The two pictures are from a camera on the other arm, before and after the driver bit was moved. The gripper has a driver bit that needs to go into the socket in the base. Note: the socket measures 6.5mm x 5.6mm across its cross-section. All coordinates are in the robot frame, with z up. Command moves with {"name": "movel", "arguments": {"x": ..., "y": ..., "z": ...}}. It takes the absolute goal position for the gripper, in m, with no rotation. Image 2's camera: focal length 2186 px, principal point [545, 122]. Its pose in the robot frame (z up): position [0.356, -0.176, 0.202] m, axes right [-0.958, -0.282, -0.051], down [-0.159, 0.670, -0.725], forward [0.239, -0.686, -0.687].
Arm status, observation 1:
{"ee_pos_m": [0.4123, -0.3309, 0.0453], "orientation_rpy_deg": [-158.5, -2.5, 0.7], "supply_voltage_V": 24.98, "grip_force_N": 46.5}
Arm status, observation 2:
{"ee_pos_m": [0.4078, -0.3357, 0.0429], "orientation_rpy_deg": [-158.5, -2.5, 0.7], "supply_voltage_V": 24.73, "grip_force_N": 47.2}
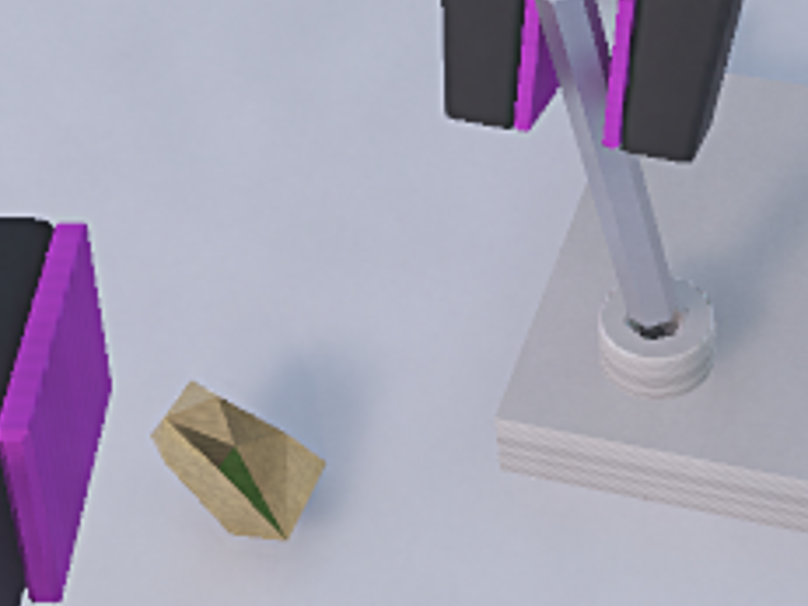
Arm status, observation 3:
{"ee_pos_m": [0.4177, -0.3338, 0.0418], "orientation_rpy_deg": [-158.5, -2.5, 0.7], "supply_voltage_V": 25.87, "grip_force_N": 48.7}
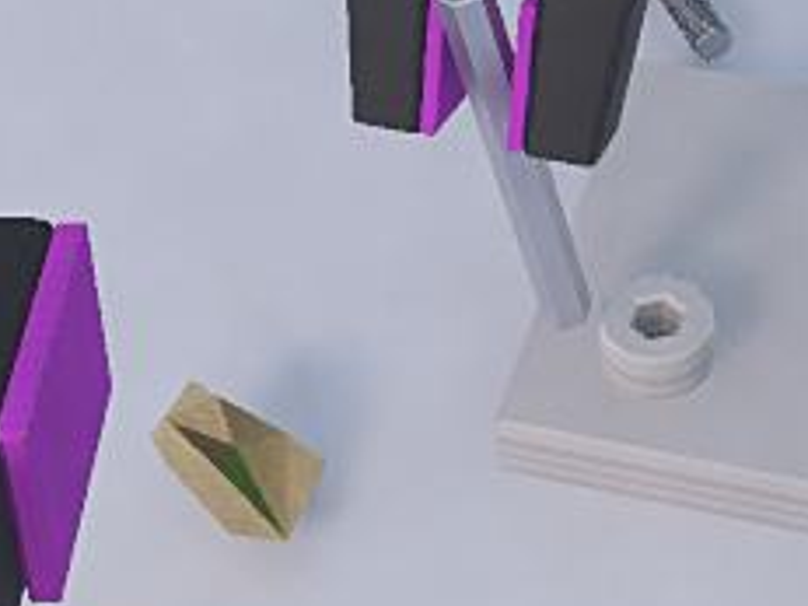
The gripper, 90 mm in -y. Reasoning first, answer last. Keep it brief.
Now at [0.4177, -0.3338, 0.0418]
Move by [0.0000, -0.0900, 0.0000]
x: 0.4177 + 0.0000 = 0.4177
y: -0.3338 - 0.0900 = -0.4238
z: 0.0418 + 0.0000 = 0.0418
=> {"name": "movel", "arguments": {"x": 0.4177, "y": -0.4238, "z": 0.0418}}
